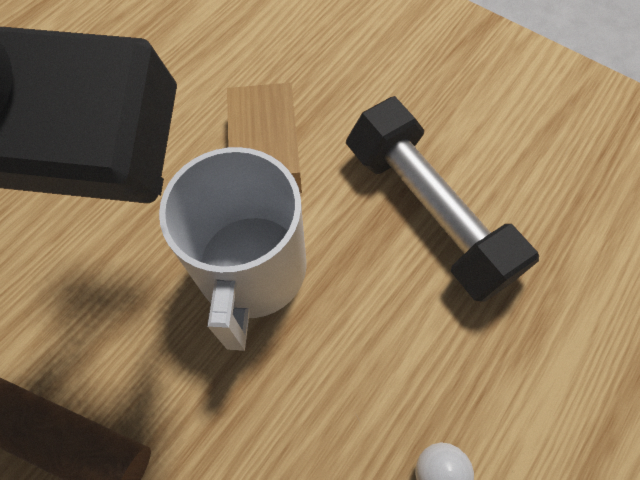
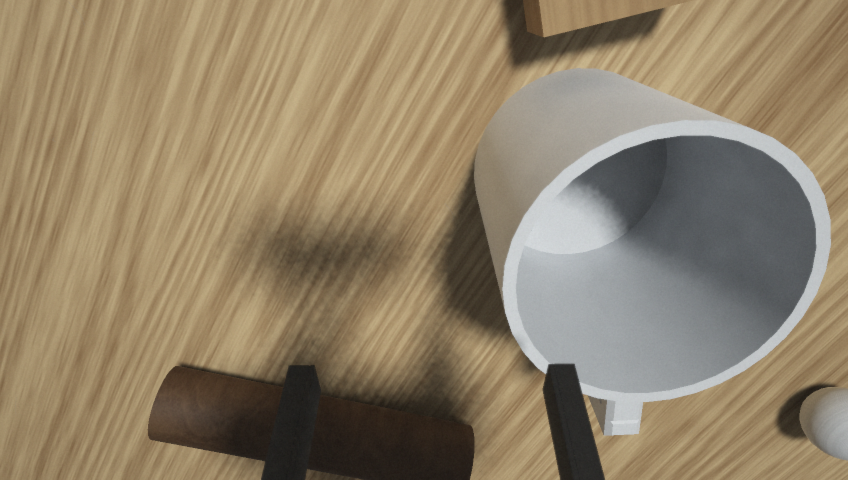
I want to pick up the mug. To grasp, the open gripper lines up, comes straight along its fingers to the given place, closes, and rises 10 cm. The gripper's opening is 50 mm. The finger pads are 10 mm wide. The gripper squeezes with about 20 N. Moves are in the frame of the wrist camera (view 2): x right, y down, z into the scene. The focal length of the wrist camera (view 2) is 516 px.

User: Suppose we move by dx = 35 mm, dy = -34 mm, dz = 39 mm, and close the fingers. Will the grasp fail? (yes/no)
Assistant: no

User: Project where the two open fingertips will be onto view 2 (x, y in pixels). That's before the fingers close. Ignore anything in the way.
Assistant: [464, 227] and [633, 226]

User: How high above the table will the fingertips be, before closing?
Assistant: 74 mm

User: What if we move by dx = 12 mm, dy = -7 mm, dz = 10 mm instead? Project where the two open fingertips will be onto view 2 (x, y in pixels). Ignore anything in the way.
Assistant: [377, 337] and [585, 336]

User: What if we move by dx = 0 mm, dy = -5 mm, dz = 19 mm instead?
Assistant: [333, 338] and [527, 337]

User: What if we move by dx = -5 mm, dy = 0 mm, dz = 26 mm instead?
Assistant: [320, 353] and [504, 352]

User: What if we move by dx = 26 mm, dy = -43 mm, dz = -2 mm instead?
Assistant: [438, 181] and [669, 179]
